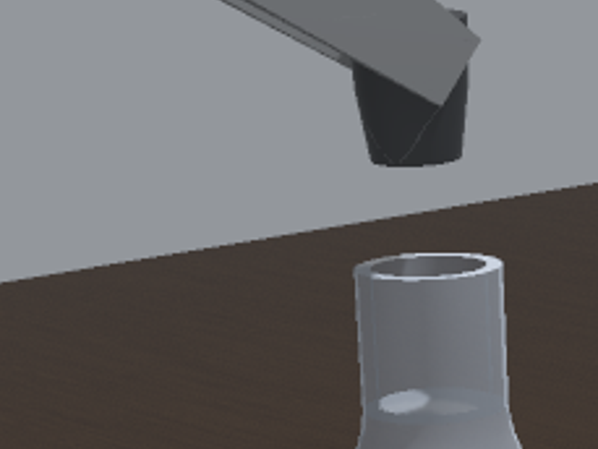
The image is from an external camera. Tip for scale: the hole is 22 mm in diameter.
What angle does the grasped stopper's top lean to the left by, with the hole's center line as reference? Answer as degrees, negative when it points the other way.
1
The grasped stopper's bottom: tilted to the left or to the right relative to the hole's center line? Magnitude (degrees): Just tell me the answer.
right, 1°
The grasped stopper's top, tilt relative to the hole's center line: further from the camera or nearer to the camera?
nearer
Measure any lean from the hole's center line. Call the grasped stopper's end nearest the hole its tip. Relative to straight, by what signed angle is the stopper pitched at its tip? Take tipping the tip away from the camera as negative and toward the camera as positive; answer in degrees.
-3°
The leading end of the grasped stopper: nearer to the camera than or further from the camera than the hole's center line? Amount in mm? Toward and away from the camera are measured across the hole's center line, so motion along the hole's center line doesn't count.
Unclear from this view: probably between 0.0 mm and 12.0 mm further. I'd look again from closer, or from another side.
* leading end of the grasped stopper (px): (416,158)
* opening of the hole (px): (428,266)
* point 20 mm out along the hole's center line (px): (422,159)
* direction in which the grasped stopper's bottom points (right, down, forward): [0.03, 0.94, 0.33]
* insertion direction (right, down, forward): [0.02, 0.96, 0.28]
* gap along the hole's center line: 19.7 mm
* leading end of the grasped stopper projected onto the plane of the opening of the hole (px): (421,262)
